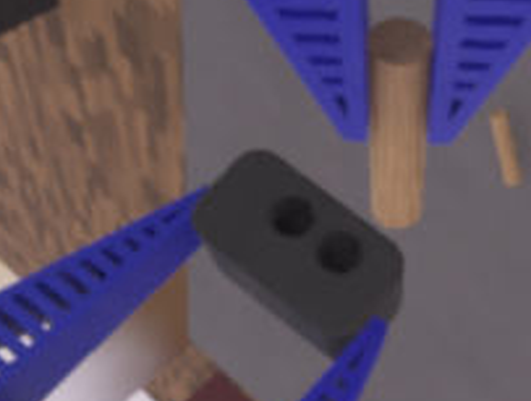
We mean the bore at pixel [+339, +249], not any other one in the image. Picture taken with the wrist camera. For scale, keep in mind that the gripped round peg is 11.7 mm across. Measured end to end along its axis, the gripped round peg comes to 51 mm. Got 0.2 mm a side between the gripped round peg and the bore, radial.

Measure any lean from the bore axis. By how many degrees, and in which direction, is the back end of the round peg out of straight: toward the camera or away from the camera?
11°, away from the camera
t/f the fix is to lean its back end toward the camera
true
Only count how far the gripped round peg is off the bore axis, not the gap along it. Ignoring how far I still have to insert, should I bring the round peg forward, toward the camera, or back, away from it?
I should bring it back.
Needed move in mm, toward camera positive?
-1.7 mm
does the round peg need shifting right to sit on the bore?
no
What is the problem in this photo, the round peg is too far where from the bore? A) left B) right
B
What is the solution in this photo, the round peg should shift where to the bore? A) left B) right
A
